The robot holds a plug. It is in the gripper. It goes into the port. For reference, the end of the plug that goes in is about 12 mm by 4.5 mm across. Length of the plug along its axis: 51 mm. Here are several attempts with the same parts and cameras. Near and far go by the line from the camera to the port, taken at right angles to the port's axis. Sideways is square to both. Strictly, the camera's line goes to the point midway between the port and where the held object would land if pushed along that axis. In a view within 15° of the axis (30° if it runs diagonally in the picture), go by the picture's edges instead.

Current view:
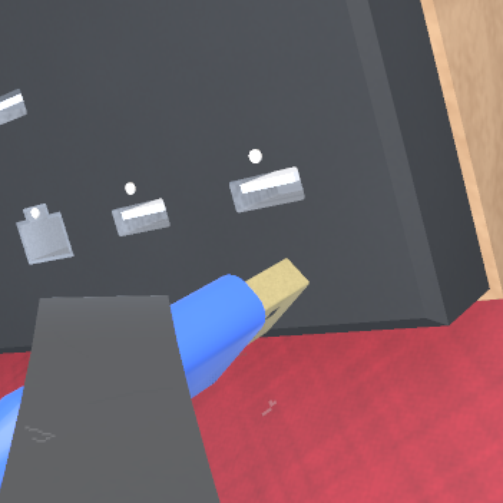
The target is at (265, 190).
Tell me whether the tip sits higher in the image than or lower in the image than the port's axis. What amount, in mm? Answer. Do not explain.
14 mm lower
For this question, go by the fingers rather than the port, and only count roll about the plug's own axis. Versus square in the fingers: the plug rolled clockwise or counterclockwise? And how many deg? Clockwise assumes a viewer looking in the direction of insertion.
28 deg clockwise
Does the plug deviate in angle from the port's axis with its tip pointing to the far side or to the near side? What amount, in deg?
5 deg to the near side
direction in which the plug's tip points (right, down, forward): [0.69, -0.34, 0.64]

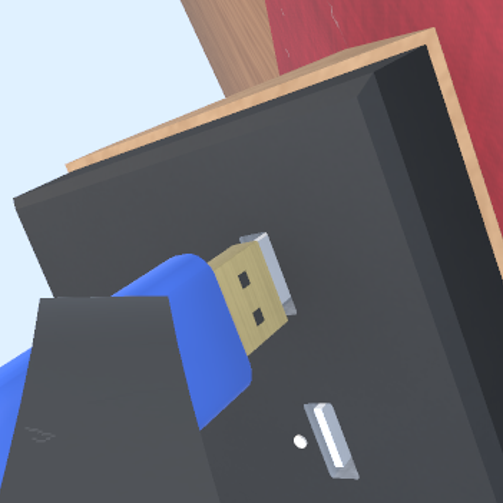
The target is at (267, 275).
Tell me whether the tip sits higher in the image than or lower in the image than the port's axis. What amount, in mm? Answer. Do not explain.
0 mm
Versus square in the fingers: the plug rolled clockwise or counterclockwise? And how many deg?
29 deg counterclockwise
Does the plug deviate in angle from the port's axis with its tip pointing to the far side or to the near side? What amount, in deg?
0 deg
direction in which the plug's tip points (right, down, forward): [0.62, -0.39, 0.68]

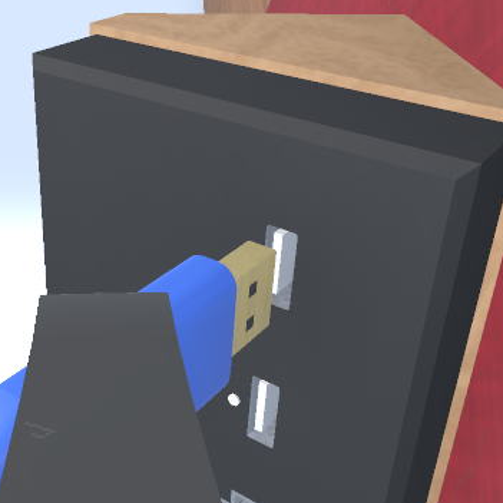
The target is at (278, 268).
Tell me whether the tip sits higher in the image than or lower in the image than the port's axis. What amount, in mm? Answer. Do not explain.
0 mm
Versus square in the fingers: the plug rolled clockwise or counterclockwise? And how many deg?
0 deg
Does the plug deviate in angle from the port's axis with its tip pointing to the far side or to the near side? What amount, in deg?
0 deg
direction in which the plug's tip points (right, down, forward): [0.61, -0.39, 0.69]

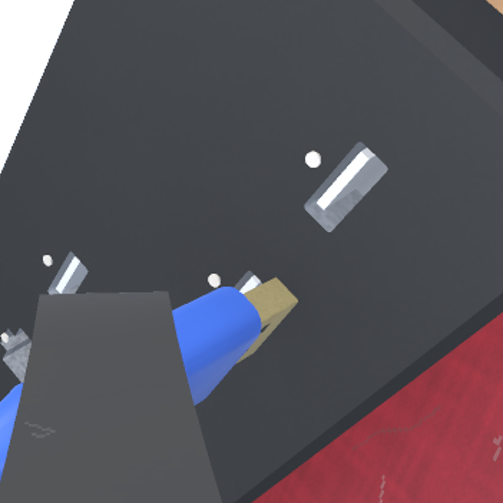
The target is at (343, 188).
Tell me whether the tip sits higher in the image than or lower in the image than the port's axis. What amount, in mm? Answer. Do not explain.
7 mm lower
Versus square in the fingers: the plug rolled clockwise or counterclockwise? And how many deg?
27 deg clockwise
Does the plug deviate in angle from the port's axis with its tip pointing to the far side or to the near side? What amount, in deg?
4 deg to the far side
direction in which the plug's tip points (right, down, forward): [0.65, -0.26, 0.72]

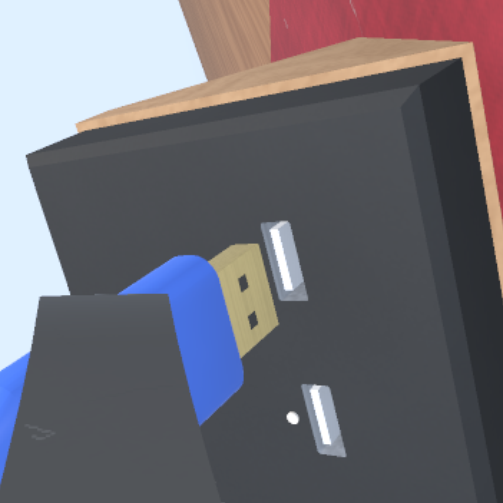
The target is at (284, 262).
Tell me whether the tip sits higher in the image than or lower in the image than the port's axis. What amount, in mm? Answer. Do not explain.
0 mm
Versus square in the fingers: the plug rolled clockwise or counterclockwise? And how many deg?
21 deg counterclockwise
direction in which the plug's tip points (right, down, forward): [0.60, -0.38, 0.70]

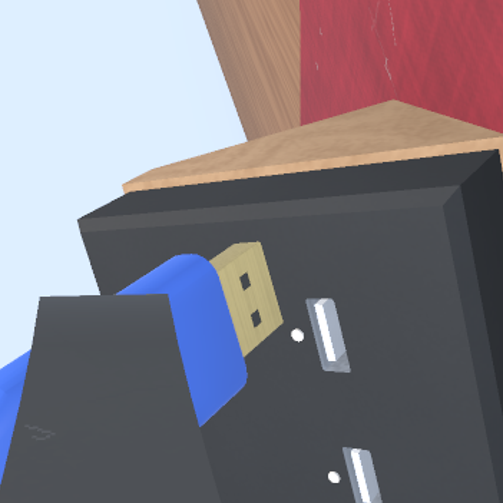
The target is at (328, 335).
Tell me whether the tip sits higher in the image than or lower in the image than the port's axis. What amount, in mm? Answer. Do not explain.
12 mm higher
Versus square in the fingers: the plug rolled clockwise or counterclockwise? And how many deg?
23 deg counterclockwise
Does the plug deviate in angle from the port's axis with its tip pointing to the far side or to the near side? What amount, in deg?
0 deg
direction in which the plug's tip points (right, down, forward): [0.61, -0.39, 0.69]

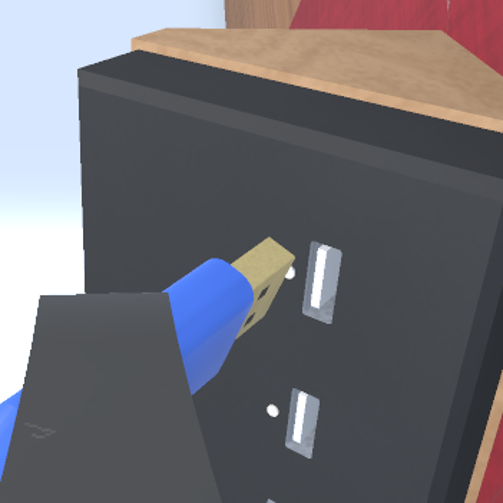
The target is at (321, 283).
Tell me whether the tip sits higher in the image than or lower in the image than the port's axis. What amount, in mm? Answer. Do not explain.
5 mm higher
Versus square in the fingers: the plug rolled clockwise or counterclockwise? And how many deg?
20 deg clockwise
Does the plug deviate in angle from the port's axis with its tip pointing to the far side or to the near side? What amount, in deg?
3 deg to the near side
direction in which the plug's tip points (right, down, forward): [0.64, -0.41, 0.64]

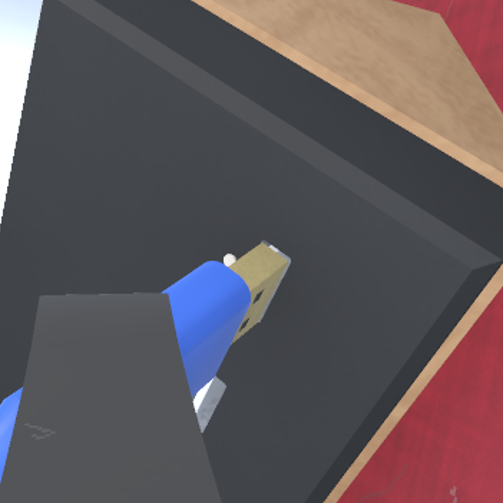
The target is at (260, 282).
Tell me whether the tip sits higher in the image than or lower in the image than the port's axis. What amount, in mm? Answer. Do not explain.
0 mm
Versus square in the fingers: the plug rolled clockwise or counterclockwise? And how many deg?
18 deg clockwise
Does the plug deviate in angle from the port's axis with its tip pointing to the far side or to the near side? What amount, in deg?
0 deg
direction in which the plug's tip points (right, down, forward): [0.62, -0.39, 0.69]
